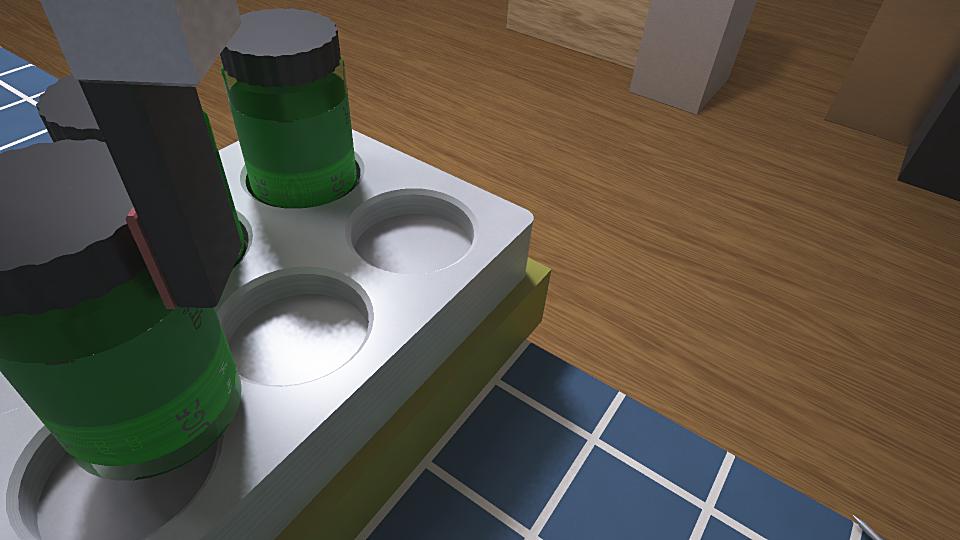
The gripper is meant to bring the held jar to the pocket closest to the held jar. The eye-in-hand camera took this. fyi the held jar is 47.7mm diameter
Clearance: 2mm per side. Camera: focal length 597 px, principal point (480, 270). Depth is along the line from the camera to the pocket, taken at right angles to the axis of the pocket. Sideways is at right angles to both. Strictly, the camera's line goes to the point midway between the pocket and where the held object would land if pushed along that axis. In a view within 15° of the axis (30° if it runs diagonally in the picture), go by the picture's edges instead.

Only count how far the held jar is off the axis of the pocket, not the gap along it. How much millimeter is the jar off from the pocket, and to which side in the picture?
14.6 mm to the right
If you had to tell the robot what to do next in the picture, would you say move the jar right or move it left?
I'd say move it left.
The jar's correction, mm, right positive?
-14.6 mm
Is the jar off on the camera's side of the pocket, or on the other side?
the other side
